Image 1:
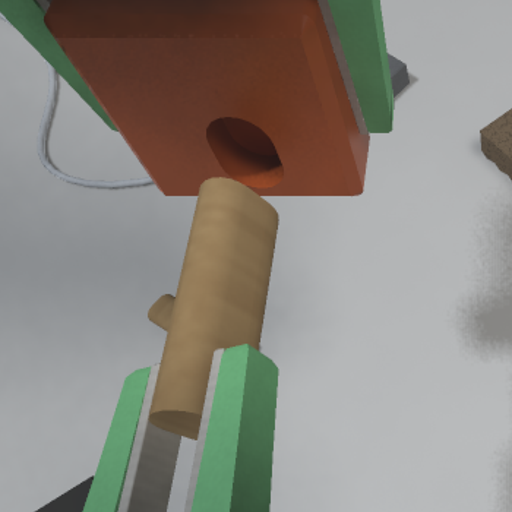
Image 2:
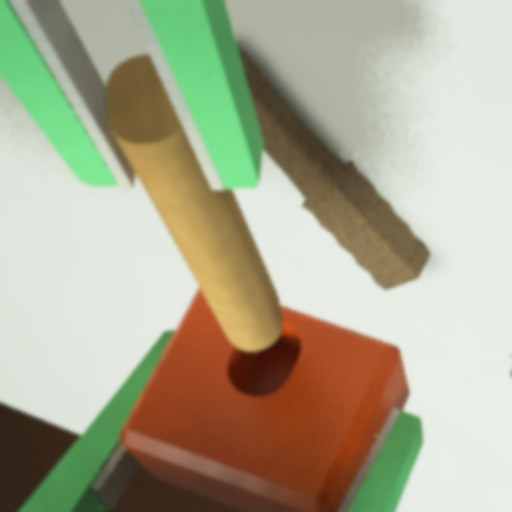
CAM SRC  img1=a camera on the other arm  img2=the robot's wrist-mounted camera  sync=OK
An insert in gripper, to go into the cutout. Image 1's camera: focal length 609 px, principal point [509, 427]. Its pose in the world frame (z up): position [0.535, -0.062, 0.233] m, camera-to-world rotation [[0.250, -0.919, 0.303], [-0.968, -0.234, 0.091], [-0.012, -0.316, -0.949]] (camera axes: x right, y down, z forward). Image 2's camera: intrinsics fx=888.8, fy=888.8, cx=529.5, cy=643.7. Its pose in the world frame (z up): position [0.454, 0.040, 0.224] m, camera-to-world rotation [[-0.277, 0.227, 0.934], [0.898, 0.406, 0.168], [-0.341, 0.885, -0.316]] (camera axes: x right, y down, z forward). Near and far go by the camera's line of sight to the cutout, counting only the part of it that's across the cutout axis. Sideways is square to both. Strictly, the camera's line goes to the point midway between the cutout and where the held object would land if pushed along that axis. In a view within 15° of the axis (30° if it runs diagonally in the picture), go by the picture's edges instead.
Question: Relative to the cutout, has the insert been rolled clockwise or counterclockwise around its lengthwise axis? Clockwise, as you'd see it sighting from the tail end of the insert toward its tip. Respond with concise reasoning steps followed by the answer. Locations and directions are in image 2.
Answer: Across its tip, its midline runs from [224, 319] to [281, 310]
Matched to the cutout, that would run from [227, 306] to [278, 323]
So it's rolled about 31° counterclockwise
=> counterclockwise
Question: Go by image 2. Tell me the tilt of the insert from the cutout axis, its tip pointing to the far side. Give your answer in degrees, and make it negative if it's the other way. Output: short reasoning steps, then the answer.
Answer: Tip at [252, 315]
30 mm back along its center line: [182, 173]
If it were straight, that would be at [185, 178]
The difference has a component of 5.9 px to the far side
At about 6.46 px/mm, that's 5.9 / 6.46 = 0.9 mm
Its tail end leans asin(0.9 / 30) = 2° that way, so its tip points to the near side
=> -2
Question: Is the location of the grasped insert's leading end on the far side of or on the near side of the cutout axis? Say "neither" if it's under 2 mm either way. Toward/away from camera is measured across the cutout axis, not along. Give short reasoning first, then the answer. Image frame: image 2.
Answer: Image 2: tip at [252, 315], cutout at [264, 357]
Image 1: tip at [240, 205], cutout at [246, 154]
Let g be the gap along the axis, d the offset away from image 2's camera, and s the offset to the right in image 2
s ≈ 1.5 mm
In image 2 it looks 6.6 mm out along the axis: 0.57 g + 0.82 d - 0.01 s = 6.6
In image 1 it looks 0.9 mm across the axis (right is positive): 0.98 d - 0.2 s = 0.9
Solving: g = 9.8 mm, d = 1.2 mm
=> neither
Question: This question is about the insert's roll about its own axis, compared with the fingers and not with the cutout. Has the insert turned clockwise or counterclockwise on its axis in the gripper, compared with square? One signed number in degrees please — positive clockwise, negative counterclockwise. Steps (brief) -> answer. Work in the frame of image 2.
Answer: Across its tip, its midline runs from [224, 319] to [281, 310]
Square in the fingers, that would run from [224, 314] to [281, 315]
So it's rolled about 11° counterclockwise
=> -11
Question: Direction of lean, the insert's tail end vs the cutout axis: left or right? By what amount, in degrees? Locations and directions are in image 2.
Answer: 0 degrees
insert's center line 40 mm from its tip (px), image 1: [200, 418]
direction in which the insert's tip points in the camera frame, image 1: [-0.02, -0.92, 0.39]
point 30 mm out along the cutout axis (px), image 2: [204, 240]
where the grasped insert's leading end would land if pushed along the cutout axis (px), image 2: [269, 348]
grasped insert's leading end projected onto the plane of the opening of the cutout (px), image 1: [250, 163]
